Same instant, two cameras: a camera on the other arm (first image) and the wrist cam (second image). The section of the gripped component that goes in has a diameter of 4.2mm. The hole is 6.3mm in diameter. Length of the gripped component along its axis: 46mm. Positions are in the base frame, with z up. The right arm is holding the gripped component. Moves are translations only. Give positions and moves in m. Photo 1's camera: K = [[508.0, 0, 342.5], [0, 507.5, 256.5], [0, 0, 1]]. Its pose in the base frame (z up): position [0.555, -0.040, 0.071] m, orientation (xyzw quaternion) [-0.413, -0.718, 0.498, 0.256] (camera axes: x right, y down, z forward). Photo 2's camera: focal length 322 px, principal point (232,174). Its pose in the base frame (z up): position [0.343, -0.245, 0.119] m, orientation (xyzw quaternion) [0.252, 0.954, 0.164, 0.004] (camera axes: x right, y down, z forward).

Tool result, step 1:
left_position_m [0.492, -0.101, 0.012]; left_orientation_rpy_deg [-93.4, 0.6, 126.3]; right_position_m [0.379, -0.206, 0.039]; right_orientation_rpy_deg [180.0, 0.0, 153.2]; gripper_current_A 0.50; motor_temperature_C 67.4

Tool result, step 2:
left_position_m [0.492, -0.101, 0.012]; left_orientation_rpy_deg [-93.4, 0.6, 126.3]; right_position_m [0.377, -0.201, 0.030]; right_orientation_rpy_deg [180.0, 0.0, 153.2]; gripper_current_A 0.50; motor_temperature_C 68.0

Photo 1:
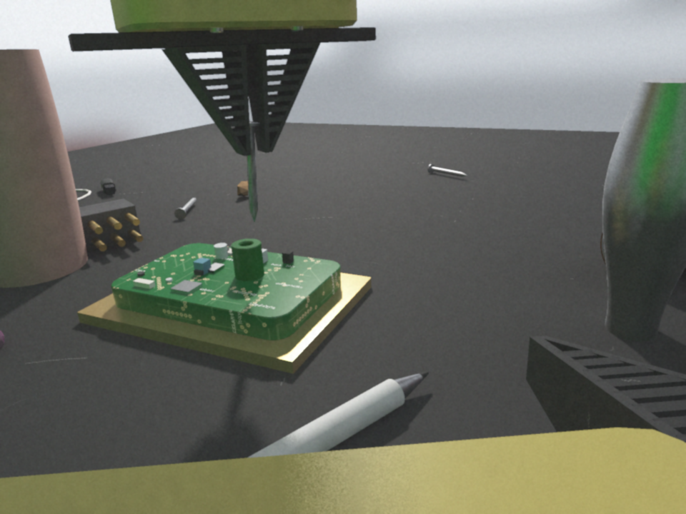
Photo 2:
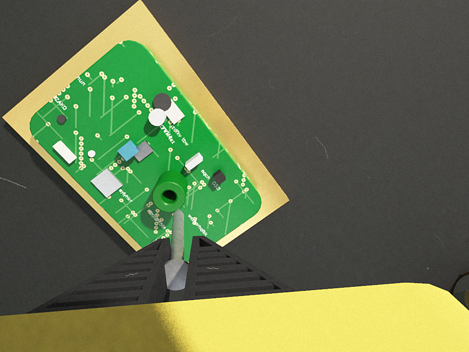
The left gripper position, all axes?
[0.492, -0.101, 0.012]
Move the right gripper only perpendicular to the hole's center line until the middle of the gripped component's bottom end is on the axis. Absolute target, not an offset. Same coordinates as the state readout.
[0.381, -0.204, 0.030]
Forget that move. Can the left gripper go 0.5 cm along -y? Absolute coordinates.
[0.492, -0.106, 0.012]
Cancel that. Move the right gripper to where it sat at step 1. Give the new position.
[0.379, -0.206, 0.039]
